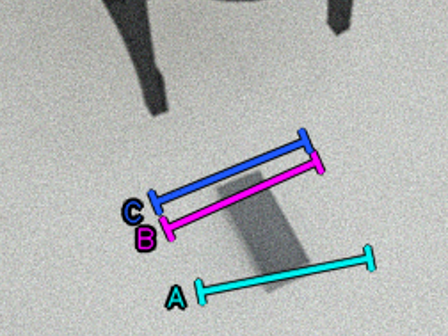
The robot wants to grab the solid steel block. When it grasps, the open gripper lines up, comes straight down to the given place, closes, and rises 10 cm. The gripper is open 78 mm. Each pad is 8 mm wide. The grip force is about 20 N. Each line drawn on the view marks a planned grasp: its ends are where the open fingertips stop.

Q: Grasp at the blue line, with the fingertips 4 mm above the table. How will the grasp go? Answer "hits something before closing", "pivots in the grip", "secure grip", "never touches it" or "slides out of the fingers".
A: never touches it
